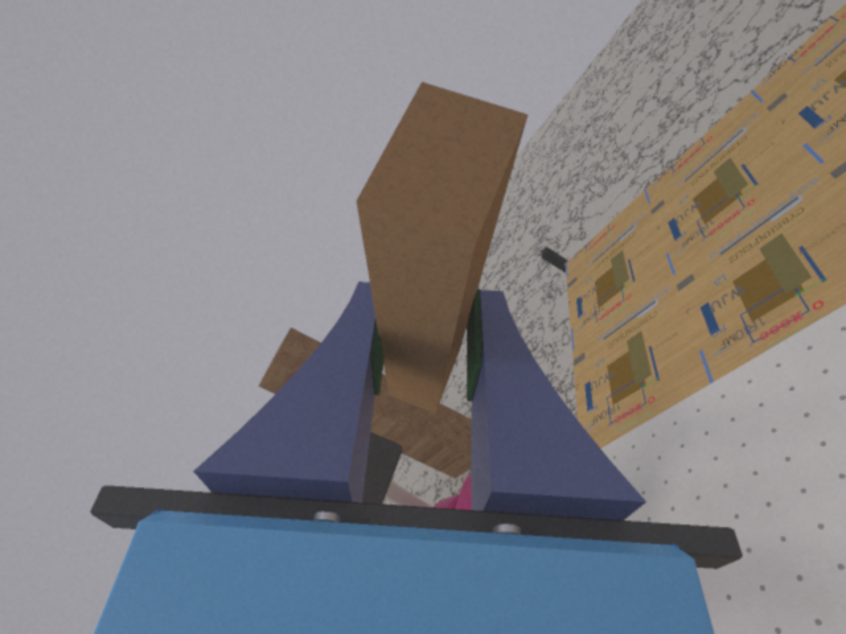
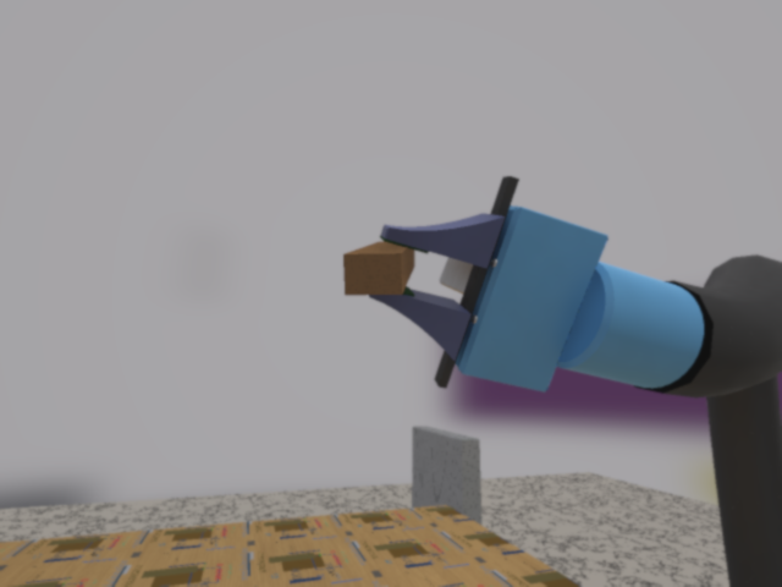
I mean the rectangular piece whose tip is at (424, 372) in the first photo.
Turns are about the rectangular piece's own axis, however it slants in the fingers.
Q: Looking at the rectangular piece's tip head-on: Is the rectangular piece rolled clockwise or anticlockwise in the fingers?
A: anticlockwise

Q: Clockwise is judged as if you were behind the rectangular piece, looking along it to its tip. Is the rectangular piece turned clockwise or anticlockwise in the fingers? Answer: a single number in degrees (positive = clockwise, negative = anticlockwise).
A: 18.0
